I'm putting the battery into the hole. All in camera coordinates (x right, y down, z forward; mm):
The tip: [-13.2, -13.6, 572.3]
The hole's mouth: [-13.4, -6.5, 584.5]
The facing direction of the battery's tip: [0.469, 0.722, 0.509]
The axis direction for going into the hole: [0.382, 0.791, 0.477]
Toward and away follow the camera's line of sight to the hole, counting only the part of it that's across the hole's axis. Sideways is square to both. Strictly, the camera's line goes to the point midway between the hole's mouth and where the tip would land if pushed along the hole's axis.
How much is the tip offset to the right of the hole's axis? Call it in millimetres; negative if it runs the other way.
3.2
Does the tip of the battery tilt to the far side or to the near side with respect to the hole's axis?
Far side
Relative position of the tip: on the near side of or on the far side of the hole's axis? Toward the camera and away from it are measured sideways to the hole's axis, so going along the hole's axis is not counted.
Near side
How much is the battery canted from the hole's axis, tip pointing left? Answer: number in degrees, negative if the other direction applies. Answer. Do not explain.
-6
